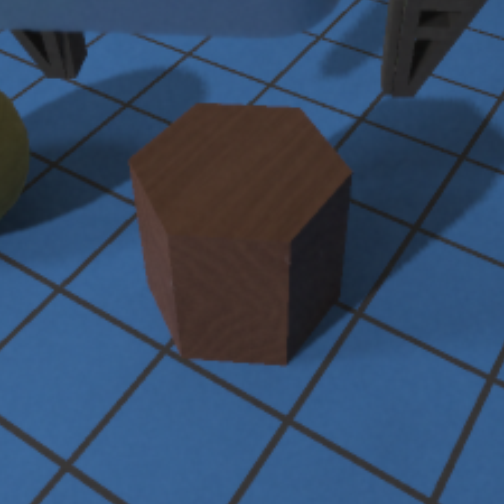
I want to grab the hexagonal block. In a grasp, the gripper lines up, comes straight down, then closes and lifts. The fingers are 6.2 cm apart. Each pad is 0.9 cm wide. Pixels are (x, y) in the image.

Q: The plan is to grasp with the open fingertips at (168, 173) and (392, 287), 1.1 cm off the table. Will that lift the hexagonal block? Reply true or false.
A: true
